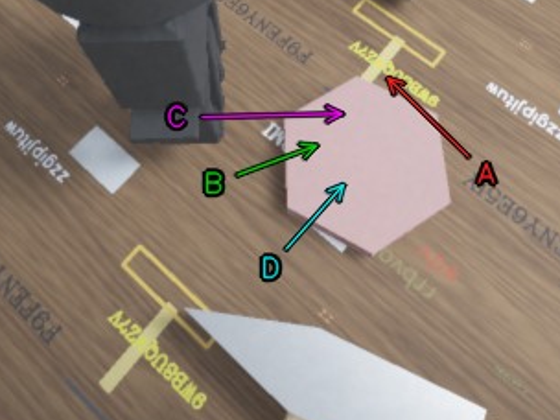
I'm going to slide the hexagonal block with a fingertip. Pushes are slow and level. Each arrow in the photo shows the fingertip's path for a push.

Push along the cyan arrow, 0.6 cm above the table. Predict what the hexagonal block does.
It slides along with almost no turn.
